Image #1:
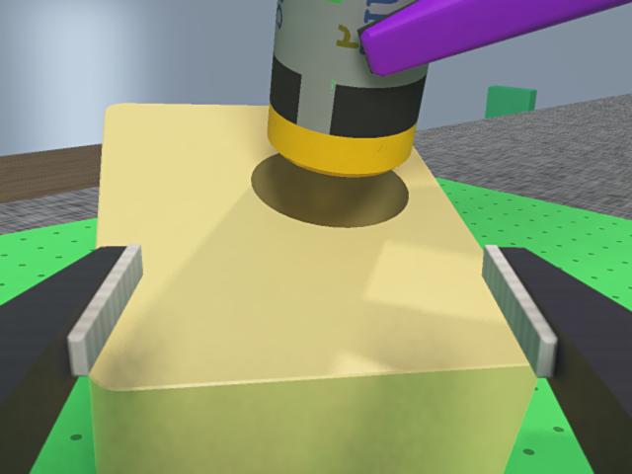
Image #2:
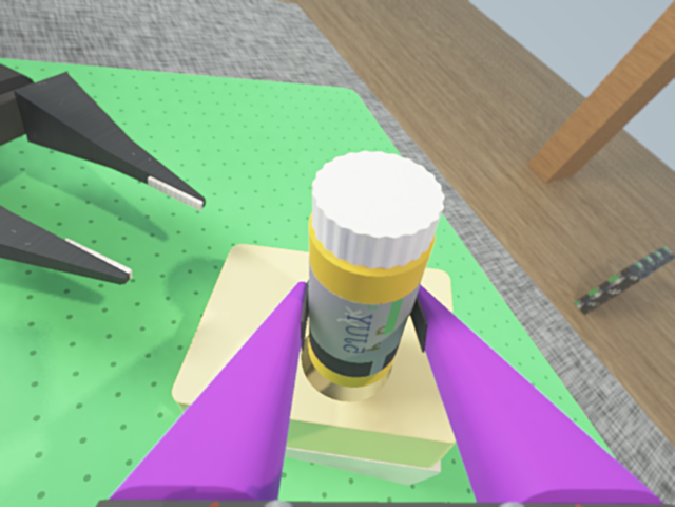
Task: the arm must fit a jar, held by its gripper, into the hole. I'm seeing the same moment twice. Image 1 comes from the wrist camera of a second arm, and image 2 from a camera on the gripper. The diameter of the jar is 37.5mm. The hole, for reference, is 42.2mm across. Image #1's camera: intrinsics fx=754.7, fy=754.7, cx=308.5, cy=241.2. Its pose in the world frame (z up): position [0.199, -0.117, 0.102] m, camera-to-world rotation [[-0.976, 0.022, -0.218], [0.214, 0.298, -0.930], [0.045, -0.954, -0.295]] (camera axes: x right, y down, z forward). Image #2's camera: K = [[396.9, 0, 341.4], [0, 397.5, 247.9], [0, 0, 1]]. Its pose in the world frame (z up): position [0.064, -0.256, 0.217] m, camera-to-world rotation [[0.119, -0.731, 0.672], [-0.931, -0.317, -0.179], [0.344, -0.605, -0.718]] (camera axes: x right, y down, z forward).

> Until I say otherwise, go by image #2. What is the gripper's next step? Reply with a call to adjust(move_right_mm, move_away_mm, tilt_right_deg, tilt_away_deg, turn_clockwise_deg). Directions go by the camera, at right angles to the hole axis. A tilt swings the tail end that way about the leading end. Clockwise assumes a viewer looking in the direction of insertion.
adjust(-1.6, 1.2, 0, 0, 0)
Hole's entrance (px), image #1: [330, 184]
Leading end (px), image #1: [338, 145]
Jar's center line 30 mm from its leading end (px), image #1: [354, 32]
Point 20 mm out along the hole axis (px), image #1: [339, 115]
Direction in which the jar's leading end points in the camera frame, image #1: [-0.10, 0.83, 0.55]
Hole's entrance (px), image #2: [346, 356]
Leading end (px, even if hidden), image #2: [351, 347]
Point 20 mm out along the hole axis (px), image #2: [350, 333]
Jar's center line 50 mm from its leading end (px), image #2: [363, 276]
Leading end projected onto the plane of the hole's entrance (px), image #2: [349, 358]
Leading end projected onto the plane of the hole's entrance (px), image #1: [333, 181]
